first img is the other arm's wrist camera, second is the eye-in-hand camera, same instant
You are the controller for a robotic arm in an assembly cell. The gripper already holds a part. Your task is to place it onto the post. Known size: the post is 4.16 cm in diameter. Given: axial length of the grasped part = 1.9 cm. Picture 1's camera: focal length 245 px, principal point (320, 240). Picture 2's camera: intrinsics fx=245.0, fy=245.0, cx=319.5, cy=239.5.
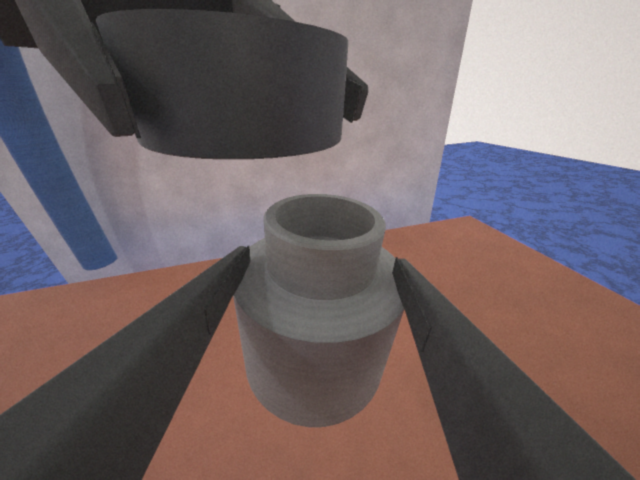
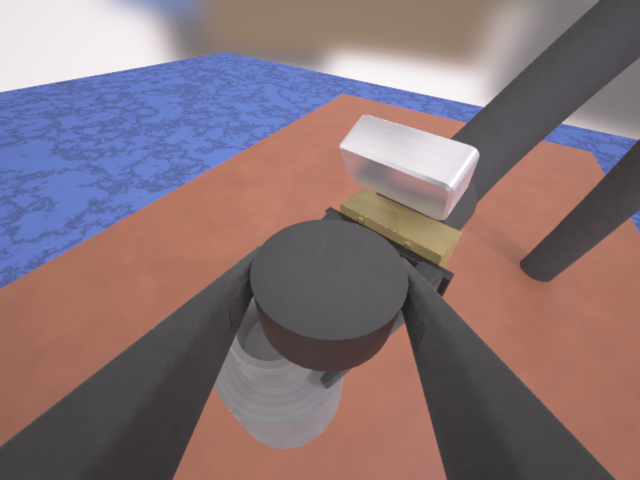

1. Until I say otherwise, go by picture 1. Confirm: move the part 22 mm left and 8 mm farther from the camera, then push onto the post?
No. That move goes the wrong way. Move the part 22 mm right and 8 mm farther from the camera. Then slide it straight on.

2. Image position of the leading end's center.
(248, 135)

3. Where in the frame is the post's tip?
(325, 214)

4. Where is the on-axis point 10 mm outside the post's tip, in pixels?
(327, 186)

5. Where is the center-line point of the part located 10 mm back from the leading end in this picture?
(243, 89)

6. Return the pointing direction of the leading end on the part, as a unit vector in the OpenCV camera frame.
[-0.03, 0.84, 0.54]

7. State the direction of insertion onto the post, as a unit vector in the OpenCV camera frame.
[-0.06, 0.86, 0.52]

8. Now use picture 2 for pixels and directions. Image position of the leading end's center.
(326, 302)

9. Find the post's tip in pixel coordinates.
(275, 321)

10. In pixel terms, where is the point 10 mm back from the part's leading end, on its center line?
(327, 284)

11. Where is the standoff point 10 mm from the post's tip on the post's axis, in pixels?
(272, 309)

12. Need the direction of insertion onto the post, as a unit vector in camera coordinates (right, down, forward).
[0.01, 0.75, 0.66]

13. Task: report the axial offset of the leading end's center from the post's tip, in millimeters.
25

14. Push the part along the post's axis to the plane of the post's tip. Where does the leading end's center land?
(325, 336)

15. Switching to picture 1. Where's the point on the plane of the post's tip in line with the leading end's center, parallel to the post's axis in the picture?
(256, 224)

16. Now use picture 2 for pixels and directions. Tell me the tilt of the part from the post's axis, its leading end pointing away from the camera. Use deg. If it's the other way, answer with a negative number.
0

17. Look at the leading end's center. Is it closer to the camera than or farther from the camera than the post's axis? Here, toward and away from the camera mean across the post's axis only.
closer

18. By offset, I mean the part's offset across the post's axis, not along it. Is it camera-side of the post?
Yes.
